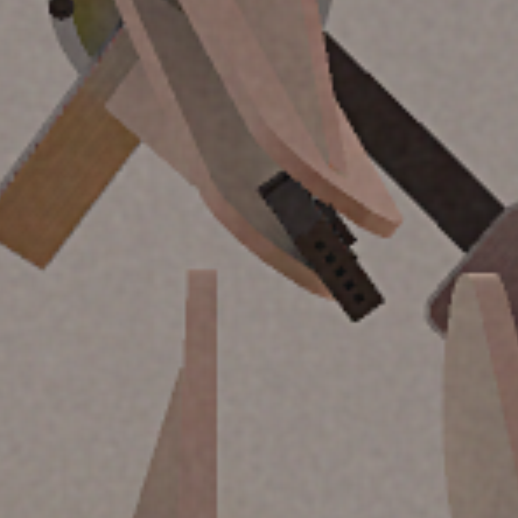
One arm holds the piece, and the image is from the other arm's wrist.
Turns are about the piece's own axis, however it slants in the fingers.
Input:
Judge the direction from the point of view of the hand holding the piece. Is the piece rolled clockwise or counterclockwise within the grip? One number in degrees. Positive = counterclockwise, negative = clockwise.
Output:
+17.8
